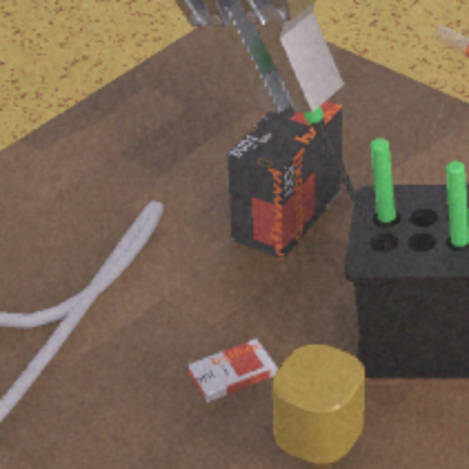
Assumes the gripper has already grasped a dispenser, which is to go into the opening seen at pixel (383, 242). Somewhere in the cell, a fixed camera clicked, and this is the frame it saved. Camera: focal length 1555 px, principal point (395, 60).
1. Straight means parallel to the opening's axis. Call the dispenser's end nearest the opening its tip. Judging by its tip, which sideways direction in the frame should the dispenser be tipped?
Left
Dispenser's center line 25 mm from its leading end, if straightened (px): (363, 177)
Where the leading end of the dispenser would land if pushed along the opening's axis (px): (369, 234)
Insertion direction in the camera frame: [0.07, 0.83, 0.55]
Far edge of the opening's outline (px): (382, 233)
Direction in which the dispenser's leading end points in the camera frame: [0.39, 0.85, 0.35]

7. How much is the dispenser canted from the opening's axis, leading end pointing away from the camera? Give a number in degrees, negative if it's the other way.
-12

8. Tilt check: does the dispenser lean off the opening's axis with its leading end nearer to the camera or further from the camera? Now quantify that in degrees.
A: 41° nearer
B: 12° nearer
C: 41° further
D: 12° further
B

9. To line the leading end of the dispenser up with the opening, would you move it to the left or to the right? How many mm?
Right, 5.2 mm

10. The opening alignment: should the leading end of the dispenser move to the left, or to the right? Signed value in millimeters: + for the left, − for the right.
-5.2

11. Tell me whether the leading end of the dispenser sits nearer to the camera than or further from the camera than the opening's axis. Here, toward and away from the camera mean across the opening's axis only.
Further

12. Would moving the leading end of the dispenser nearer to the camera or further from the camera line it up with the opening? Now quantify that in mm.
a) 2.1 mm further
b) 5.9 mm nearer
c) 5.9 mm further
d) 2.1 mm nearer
b
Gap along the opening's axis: 3.5 mm
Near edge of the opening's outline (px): (385, 252)
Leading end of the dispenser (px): (369, 227)
